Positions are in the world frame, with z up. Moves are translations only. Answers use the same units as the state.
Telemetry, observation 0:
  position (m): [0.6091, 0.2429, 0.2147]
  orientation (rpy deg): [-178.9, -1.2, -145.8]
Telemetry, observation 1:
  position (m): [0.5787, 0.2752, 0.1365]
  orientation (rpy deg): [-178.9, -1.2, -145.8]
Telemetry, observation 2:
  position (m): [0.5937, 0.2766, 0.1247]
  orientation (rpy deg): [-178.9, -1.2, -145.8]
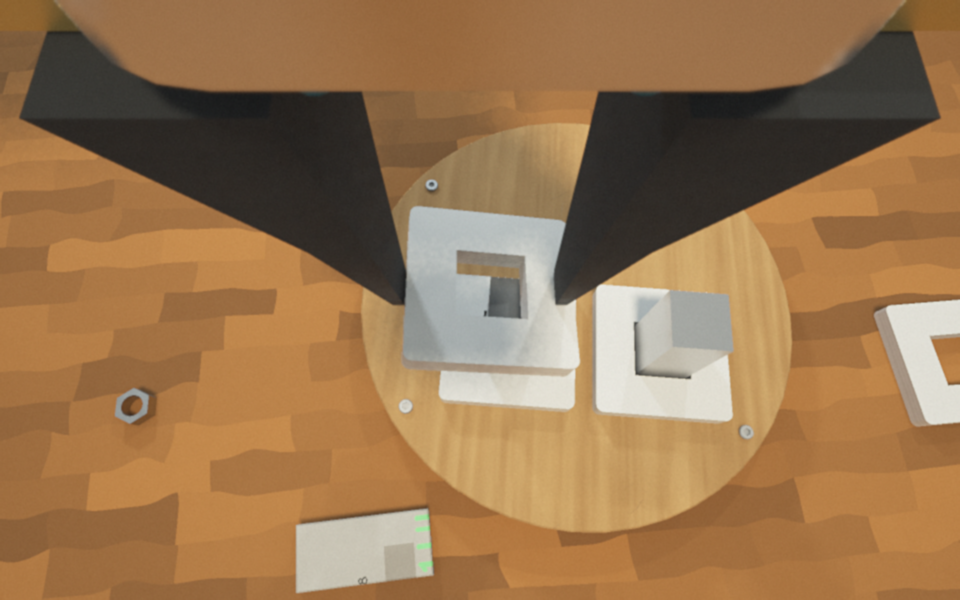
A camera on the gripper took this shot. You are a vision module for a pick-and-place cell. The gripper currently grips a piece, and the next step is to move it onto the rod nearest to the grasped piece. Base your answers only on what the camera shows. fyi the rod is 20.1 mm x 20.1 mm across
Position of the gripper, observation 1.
[0.5787, 0.2752, 0.1365]

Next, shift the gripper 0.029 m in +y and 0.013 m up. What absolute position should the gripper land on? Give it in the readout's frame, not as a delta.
[0.5937, 0.3056, 0.1377]

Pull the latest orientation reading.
[-178.9, -1.2, -145.8]
